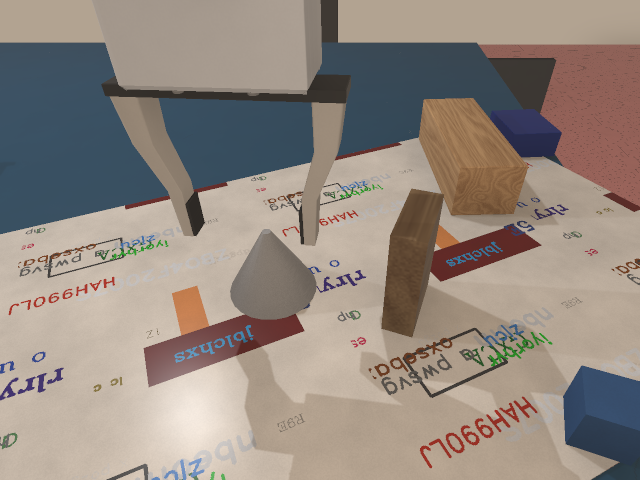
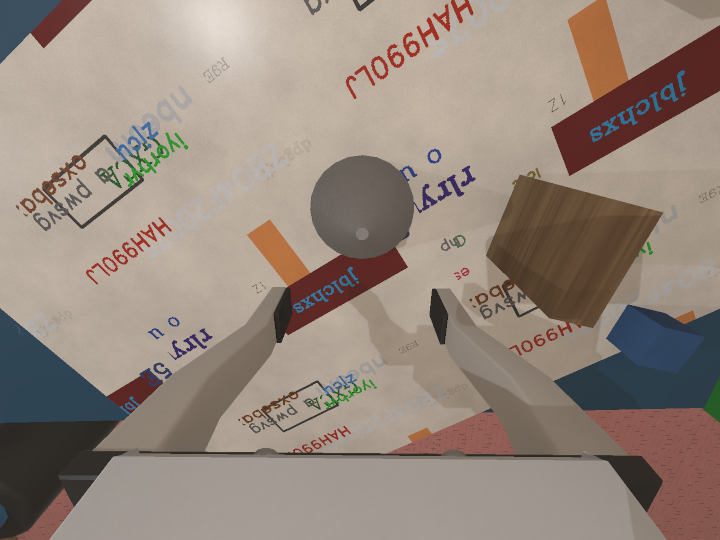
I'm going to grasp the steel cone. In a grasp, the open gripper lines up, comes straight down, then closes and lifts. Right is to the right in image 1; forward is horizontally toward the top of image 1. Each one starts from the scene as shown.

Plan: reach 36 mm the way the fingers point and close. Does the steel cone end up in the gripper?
No.

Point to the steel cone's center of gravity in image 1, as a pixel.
(271, 272)

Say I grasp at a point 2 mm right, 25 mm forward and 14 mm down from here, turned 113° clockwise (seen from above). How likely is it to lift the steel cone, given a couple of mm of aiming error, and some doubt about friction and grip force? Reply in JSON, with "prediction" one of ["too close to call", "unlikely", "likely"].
{"prediction": "unlikely"}
